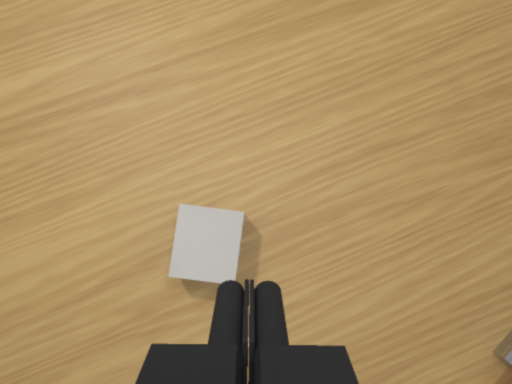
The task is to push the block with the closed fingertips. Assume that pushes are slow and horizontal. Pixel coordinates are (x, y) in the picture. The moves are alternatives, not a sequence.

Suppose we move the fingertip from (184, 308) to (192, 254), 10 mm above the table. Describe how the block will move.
It slides, and turns clockwise by about 15° (seen from above).

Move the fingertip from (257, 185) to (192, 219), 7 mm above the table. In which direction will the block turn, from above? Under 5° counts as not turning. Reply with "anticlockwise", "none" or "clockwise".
anticlockwise

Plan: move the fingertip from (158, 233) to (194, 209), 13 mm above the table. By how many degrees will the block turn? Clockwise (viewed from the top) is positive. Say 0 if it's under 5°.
28
